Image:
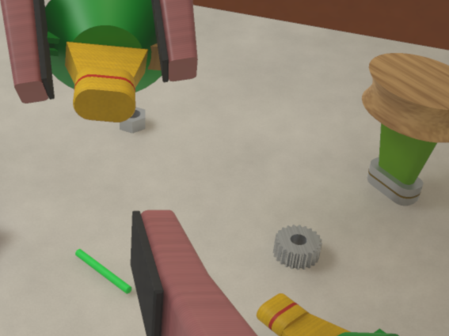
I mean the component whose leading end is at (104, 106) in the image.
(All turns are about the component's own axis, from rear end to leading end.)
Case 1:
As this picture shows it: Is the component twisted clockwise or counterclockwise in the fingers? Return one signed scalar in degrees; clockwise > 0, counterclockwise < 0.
14
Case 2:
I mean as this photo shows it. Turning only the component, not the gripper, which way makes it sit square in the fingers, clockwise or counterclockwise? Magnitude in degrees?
14° counterclockwise
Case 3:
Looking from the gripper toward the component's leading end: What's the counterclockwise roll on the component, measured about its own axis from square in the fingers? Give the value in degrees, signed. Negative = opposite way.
14
